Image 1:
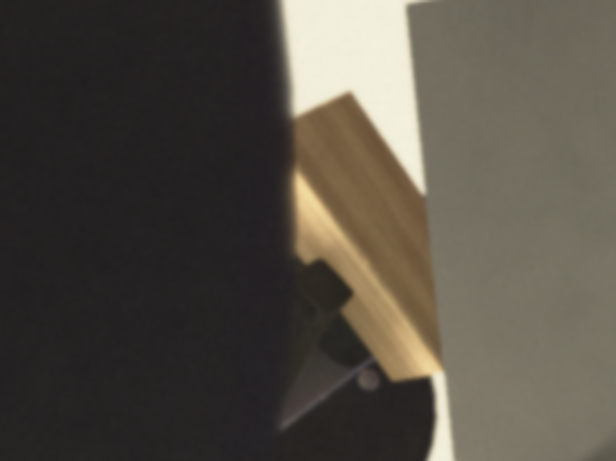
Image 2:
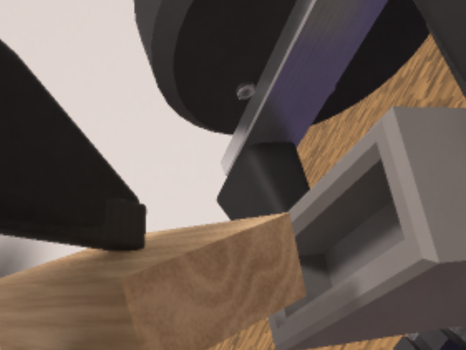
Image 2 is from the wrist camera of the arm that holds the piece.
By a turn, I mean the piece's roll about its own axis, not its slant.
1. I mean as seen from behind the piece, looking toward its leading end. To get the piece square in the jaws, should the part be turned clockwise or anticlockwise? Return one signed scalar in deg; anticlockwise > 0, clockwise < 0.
-1.8
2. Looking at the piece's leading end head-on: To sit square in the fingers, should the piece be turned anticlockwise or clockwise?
anticlockwise
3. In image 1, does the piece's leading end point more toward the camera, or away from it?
toward
